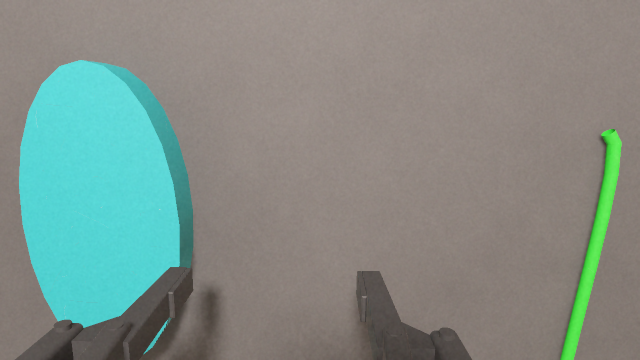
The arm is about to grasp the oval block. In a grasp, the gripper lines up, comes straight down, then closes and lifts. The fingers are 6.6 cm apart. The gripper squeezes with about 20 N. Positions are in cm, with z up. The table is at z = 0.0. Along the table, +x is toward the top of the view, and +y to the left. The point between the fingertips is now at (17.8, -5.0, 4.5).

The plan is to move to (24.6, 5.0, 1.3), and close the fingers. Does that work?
No

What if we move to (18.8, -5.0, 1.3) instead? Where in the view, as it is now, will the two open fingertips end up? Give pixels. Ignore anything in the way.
(212, 230) and (351, 233)

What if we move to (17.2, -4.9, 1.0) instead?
(212, 259) and (347, 262)
